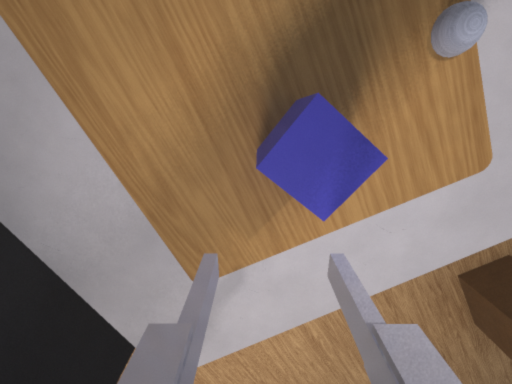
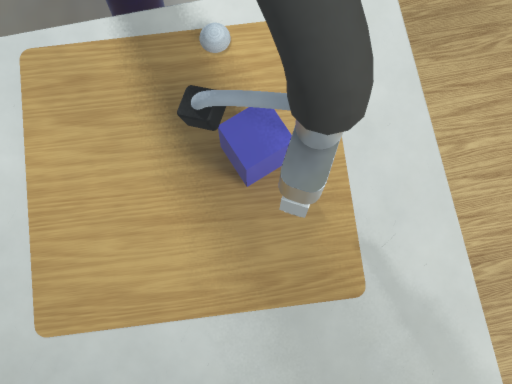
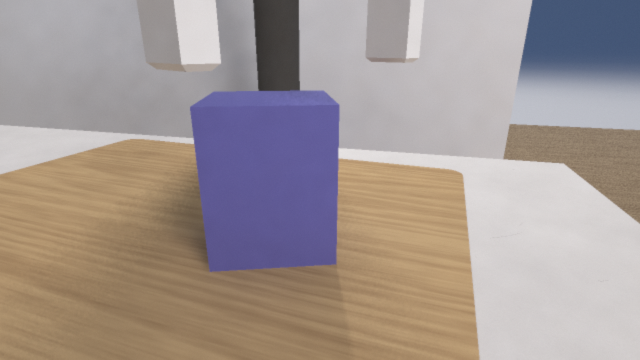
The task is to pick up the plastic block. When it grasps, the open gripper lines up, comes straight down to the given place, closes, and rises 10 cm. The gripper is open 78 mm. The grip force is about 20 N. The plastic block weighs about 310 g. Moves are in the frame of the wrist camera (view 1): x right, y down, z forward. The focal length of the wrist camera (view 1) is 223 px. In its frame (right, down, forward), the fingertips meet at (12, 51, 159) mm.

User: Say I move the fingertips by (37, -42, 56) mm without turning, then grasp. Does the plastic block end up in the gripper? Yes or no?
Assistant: No

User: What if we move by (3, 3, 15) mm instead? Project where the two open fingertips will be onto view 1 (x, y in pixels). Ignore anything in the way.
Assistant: (226, 261) and (325, 261)

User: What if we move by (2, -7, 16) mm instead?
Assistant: (224, 248) and (323, 248)

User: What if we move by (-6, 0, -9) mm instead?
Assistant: (208, 267) and (323, 267)

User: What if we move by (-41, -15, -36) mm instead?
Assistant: (134, 257) and (274, 257)

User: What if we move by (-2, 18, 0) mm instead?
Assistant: (215, 289) and (325, 289)

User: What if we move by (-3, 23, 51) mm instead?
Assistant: (224, 269) and (307, 269)

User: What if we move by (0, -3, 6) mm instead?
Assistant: (220, 257) and (325, 257)

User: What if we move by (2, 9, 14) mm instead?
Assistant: (224, 268) and (324, 268)
